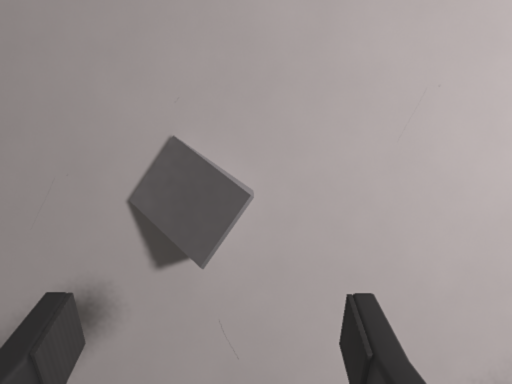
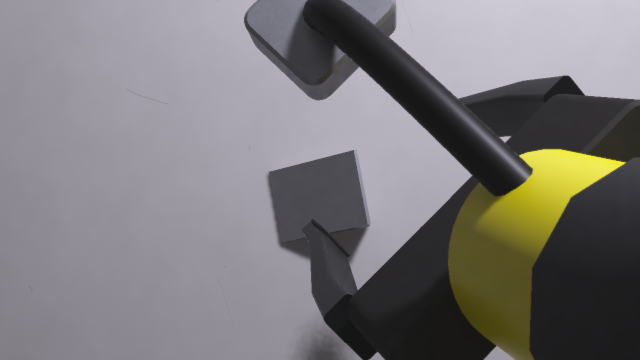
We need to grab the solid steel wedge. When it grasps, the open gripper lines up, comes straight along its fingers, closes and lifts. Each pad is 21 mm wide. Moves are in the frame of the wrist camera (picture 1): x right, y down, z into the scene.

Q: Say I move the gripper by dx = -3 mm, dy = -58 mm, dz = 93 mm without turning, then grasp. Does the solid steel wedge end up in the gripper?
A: No.
